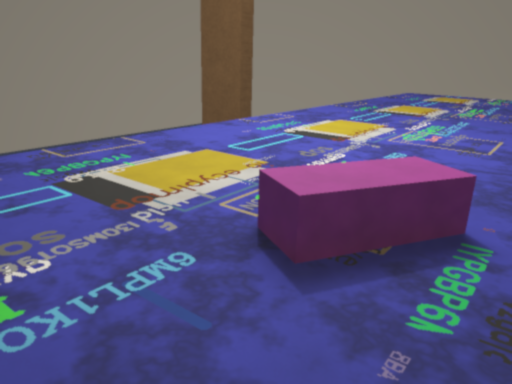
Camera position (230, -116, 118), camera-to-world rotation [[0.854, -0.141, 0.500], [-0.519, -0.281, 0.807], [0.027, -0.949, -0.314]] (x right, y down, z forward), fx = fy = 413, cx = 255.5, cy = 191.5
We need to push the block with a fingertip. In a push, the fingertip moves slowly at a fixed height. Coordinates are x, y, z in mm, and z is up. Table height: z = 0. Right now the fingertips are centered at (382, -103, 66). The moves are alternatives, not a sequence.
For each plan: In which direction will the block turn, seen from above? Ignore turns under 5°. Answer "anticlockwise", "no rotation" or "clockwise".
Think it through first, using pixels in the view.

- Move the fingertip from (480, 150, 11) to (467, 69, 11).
Center of mass: (364, 201)
Path: (336, 182) to (397, 213)
Looking along the push, its line passes 28 mm left of the center of mass.
Pushing on the left turns it clockwise.
Answer: clockwise

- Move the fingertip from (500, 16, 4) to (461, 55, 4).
Center of mass: (364, 201)
Path: (492, 239) to (407, 230)
Looking along the push, its line passes 2 mm left of the center of mass.
The fingertip meets that side 55° from head-on, so it slides along it, and the force ends up right of the center of mass.
That turns it counterclockwise.
Answer: anticlockwise
